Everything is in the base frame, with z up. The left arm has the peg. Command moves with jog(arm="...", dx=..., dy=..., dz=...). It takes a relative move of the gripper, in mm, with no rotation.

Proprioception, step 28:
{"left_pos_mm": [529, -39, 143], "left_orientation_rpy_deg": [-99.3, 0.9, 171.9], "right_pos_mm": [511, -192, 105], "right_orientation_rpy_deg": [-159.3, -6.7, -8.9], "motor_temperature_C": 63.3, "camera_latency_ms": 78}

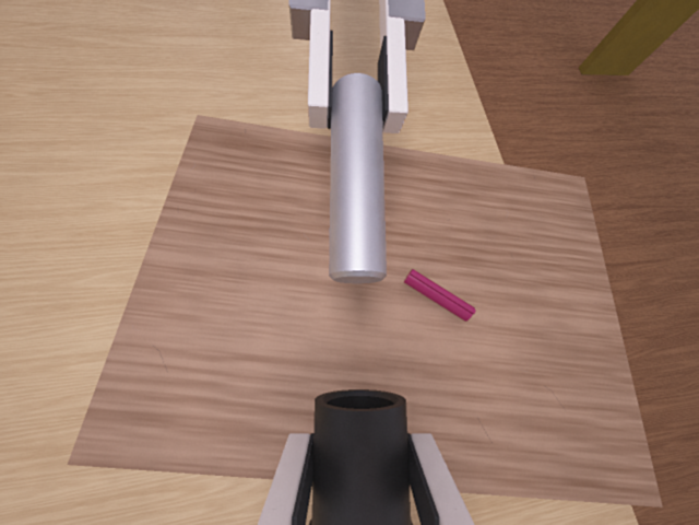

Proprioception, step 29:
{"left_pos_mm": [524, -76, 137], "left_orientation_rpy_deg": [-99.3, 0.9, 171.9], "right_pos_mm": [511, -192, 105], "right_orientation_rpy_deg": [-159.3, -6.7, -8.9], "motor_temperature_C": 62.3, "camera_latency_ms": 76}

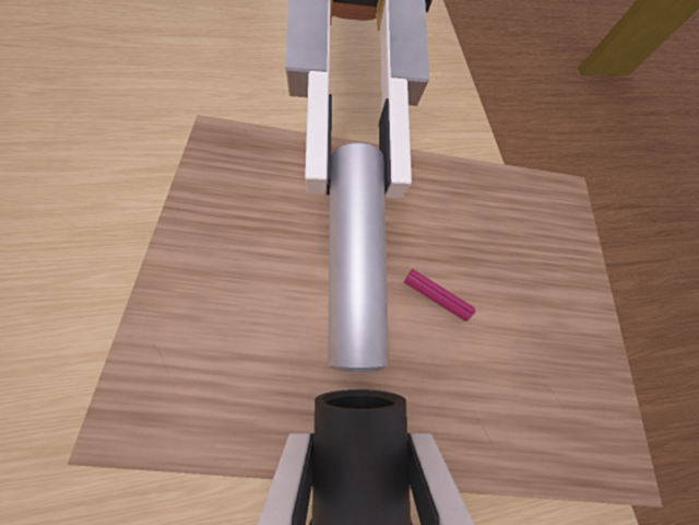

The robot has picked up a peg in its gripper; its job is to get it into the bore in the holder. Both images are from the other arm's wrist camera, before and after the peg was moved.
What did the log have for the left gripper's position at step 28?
[529, -39, 143]
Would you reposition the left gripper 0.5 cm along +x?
jog(arm="left", dx=5, dy=0, dz=0)
